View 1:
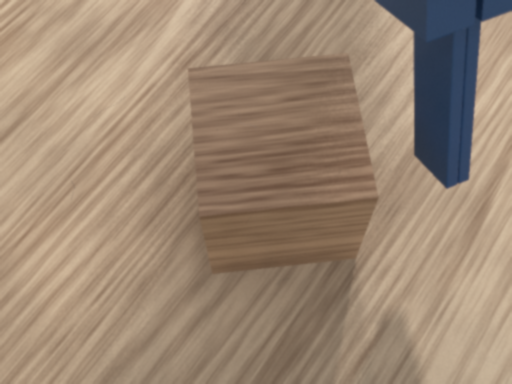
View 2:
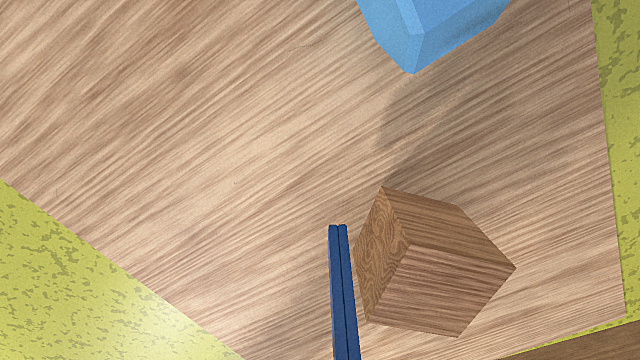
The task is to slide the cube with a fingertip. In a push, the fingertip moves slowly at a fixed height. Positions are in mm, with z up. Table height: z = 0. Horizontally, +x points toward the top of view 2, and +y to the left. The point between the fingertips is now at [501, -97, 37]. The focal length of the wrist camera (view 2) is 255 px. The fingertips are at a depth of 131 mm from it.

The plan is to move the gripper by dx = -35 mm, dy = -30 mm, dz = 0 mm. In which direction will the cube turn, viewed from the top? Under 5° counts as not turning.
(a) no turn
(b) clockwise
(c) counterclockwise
c

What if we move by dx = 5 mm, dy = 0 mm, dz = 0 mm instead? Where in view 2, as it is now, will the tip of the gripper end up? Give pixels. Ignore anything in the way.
[336, 226]

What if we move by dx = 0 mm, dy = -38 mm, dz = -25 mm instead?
[395, 206]
